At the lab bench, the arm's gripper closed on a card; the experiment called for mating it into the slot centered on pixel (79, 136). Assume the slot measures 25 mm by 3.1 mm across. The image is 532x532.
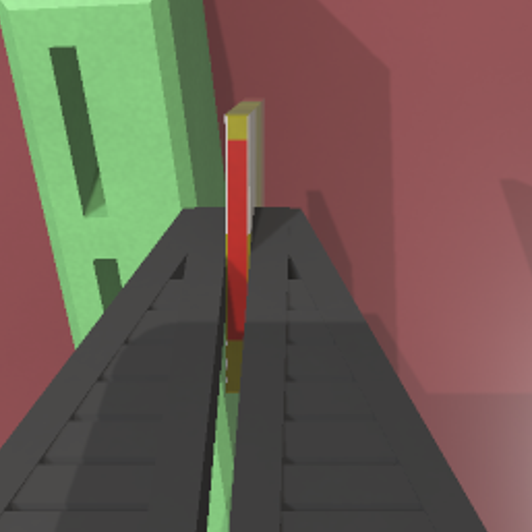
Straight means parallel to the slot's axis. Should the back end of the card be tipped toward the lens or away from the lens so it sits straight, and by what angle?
Away from the lens, 31°

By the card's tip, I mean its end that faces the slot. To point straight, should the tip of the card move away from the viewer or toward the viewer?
toward

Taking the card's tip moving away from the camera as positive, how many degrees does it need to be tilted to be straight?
-31°

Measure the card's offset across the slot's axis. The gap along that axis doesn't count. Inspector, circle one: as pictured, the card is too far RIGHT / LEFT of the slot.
Right

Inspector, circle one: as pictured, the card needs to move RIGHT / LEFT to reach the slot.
Left

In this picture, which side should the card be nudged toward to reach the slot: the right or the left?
It should be nudged toward the left.

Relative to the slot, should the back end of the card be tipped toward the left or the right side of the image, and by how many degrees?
Toward the right side, 6 degrees

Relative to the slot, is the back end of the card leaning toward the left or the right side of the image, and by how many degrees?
Toward the left side, 6 degrees

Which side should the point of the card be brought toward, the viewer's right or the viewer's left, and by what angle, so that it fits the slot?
The viewer's left, 6°

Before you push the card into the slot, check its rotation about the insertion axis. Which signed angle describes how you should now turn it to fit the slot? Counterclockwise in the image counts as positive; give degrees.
+3°

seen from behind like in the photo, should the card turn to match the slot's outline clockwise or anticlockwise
anticlockwise

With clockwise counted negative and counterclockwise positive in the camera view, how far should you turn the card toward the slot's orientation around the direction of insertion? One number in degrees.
+3°
